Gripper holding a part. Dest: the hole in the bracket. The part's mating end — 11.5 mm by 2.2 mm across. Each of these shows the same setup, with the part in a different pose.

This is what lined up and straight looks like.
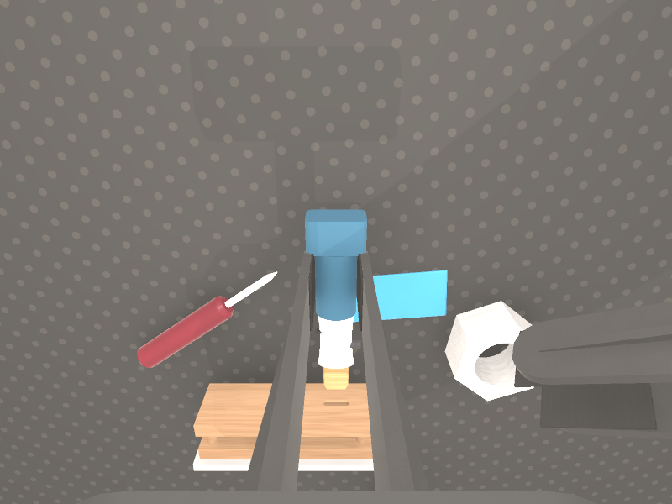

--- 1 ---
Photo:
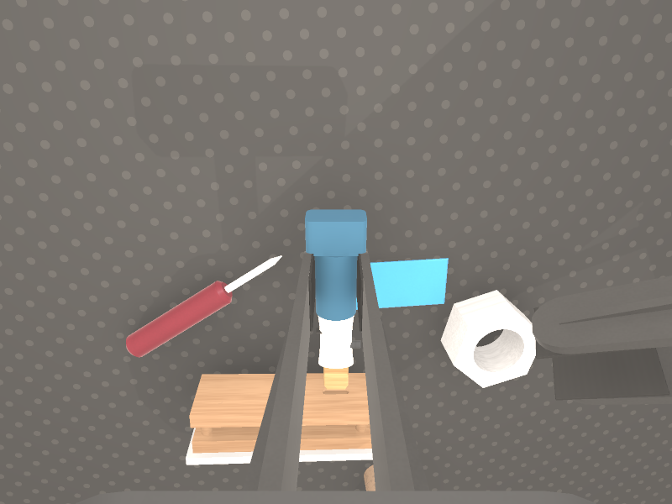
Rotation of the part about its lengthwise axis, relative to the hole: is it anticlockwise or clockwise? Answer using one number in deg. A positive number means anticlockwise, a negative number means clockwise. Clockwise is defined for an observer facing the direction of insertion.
-5
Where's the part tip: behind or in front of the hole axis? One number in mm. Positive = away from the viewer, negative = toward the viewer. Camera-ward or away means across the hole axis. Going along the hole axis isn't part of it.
0
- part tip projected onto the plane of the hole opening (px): (335, 391)
